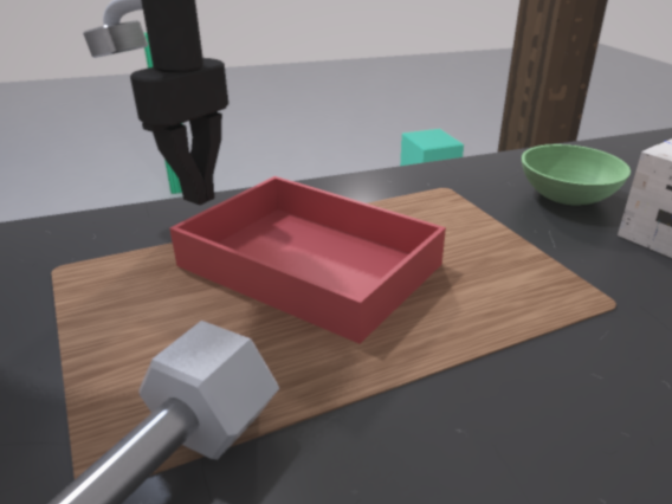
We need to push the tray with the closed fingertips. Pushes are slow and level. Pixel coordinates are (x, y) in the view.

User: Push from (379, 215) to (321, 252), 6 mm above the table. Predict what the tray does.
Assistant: It slides along with almost no turn.

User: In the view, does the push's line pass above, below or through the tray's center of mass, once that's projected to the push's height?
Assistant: Through it

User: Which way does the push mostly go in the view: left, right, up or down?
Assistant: left
